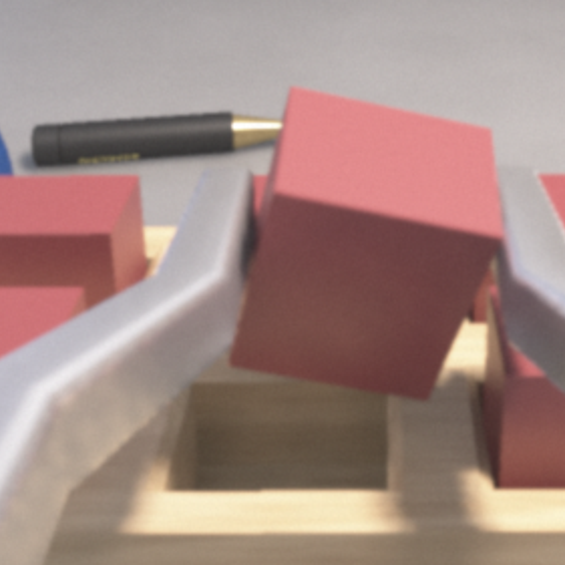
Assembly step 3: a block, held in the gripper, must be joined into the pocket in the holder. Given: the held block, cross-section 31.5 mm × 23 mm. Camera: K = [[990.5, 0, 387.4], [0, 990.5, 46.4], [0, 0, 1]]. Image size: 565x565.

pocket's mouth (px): [283, 422]
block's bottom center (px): [333, 325]
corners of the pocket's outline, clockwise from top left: [191, 372], [388, 371], [390, 481], [161, 482]
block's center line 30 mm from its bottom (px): [378, 195]
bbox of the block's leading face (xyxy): [226, 254, 427, 402]
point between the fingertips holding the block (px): [369, 202]
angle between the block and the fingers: 74°
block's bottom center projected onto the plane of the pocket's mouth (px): [334, 390]
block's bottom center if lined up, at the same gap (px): [280, 355]
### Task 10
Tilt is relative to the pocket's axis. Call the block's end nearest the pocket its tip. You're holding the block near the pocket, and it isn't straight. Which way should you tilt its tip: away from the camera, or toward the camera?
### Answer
toward
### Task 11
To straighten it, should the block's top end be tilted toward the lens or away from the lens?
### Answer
Away from the lens, 17 degrees.
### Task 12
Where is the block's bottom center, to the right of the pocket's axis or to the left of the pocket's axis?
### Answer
right
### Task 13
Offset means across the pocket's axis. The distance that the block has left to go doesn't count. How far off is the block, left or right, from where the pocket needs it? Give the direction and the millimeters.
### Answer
8.4 mm right
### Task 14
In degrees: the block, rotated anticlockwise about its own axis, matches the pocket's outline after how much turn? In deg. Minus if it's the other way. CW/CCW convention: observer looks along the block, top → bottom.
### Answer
0
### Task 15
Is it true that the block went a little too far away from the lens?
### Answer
Yes
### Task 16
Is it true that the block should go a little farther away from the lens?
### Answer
No
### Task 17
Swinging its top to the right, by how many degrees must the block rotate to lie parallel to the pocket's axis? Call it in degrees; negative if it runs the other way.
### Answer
-13
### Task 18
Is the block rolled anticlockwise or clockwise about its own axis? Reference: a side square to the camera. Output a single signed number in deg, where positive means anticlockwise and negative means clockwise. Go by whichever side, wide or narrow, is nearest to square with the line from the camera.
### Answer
+12
